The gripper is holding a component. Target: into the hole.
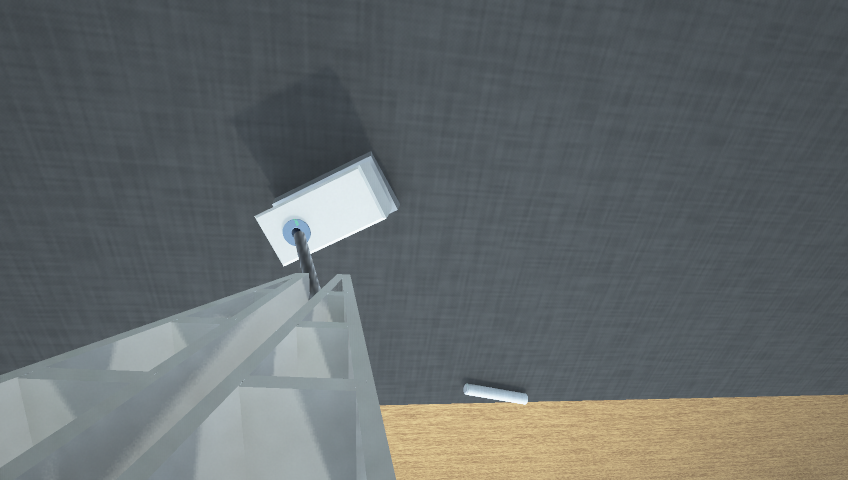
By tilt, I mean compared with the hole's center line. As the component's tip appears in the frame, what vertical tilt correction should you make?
Tip tilted down

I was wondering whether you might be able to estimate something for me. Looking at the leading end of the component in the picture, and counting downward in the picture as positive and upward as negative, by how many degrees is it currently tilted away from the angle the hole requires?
-15°

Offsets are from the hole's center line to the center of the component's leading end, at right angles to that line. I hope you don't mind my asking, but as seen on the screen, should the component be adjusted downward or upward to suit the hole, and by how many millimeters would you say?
Downward, 9.5 mm

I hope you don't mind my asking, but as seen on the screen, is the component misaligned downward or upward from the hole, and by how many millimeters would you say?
Upward, 9.5 mm

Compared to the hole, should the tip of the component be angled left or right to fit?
Right.
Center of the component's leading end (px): (299, 235)
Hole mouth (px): (296, 232)
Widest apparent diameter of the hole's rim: 10 px
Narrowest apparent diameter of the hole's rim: 10 px
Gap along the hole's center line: 45.9 mm
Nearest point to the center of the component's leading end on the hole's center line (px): (265, 254)
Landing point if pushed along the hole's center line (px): (324, 217)
